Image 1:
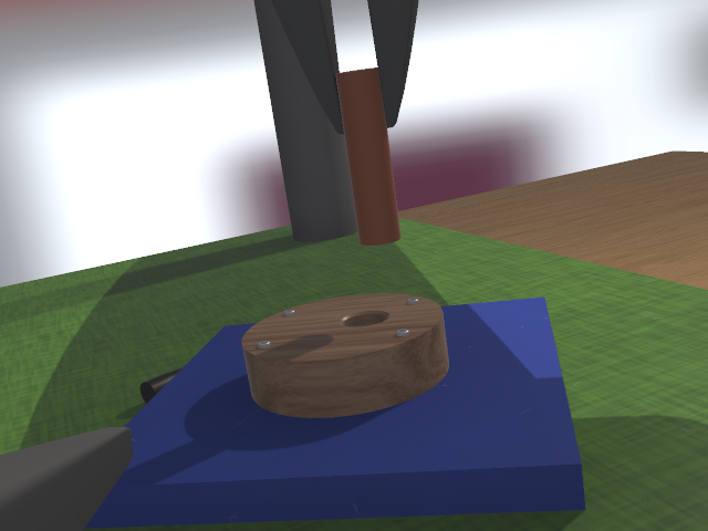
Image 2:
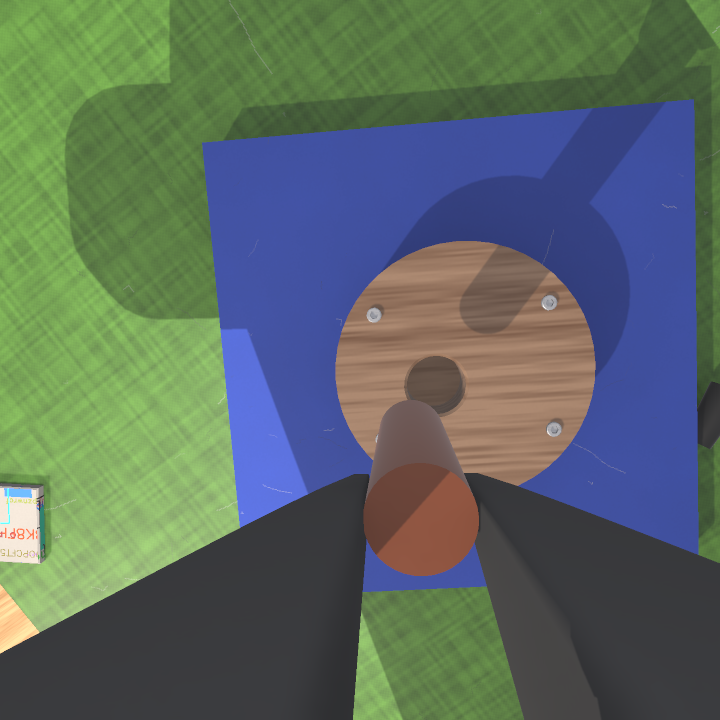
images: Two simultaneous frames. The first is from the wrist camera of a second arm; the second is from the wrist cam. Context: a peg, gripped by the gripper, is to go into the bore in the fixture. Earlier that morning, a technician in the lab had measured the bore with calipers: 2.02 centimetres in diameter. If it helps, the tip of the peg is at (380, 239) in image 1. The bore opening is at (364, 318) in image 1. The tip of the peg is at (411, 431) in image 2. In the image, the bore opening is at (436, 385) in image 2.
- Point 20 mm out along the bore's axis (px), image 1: (358, 274)
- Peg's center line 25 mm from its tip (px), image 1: (372, 183)
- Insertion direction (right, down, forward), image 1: [0.15, 0.96, 0.23]
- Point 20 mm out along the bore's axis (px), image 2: (441, 395)
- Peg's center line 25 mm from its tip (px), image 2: (413, 451)
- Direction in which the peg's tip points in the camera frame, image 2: [0.06, -0.07, 1.00]
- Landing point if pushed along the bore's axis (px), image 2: (407, 409)
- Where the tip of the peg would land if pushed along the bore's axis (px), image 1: (390, 311)
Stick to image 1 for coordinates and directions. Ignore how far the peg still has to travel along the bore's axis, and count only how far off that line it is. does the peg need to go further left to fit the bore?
yes
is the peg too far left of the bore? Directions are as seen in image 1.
no
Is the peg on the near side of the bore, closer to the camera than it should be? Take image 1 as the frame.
No
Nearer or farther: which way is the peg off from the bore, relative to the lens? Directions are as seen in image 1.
Farther
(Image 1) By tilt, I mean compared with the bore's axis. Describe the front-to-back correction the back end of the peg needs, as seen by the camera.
Leaning away from the camera
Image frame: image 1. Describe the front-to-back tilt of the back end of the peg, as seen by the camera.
Leaning toward the camera
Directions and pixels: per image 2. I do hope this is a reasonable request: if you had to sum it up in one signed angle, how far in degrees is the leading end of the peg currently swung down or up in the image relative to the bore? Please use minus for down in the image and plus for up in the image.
-2°
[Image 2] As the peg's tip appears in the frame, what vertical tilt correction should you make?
Tip tilted up
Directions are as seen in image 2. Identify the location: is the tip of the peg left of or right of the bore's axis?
Left
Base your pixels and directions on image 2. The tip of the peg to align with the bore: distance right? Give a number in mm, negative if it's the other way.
10
